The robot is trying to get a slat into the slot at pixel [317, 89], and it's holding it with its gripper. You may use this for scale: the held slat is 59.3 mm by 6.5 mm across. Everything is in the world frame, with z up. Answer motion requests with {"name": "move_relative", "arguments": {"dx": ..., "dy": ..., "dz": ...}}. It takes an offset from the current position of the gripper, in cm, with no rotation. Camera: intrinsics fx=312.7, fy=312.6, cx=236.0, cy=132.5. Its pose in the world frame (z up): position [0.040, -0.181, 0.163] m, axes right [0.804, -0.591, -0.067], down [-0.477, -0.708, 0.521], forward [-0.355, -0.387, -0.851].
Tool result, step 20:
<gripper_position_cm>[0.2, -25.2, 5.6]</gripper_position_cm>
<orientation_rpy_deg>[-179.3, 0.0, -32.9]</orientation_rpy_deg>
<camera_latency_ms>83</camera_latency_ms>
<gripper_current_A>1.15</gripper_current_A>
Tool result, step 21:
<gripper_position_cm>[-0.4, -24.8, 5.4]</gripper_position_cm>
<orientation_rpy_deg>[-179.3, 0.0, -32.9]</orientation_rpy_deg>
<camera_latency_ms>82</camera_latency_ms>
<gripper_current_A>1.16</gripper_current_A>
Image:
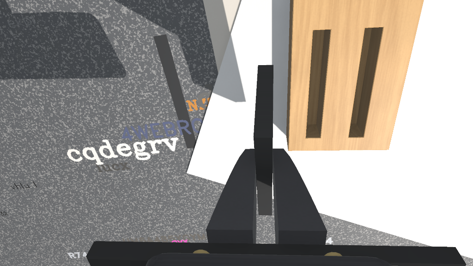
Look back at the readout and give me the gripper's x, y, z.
[-0.4, -24.8, 5.4]

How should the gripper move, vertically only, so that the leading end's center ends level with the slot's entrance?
{"name": "move_relative", "arguments": {"dx": 0.0, "dy": 0.0, "dz": -1.9}}

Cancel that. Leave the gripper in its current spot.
{"name": "move_relative", "arguments": {"dx": 0.0, "dy": 0.0, "dz": 0.0}}

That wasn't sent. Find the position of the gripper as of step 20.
[0.2, -25.2, 5.6]
